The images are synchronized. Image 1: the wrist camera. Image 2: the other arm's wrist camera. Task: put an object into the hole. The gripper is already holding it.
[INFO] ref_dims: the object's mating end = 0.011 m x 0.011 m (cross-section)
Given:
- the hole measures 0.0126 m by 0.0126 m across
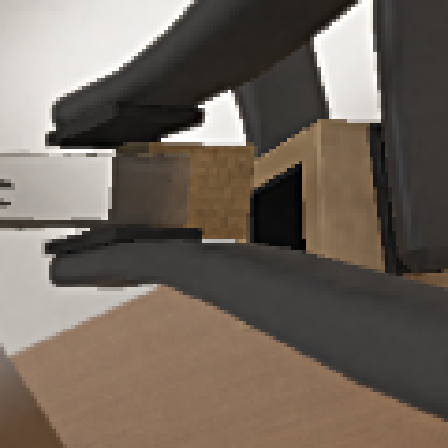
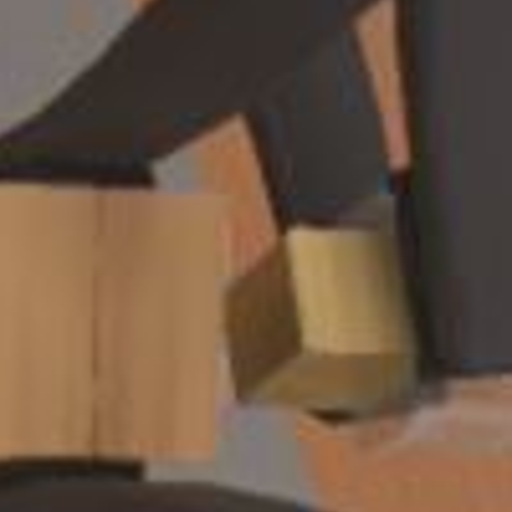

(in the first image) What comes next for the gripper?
Twist the object 18 degrees counterclockwise, as seen from its rear end. Move the object 5 mm toward the bottom of the picture. Then slide it straight in.

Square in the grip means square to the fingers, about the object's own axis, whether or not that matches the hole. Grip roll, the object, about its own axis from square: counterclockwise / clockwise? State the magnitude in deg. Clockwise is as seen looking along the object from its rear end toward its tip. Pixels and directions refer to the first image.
Clockwise, 10 degrees
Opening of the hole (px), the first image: (274, 232)
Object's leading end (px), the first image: (230, 190)
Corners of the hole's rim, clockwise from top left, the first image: (248, 196), (299, 167), (304, 271), (252, 292)
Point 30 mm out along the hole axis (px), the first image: (44, 232)
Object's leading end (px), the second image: (260, 320)
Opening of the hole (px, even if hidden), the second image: (162, 346)
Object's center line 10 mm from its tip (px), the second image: (365, 323)
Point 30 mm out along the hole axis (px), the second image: (464, 355)
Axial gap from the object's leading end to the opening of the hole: 7 mm
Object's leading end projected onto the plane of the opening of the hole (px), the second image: (191, 318)
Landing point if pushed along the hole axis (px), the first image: (280, 190)

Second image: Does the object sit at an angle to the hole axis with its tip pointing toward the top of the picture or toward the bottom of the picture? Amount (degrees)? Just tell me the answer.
0 degrees
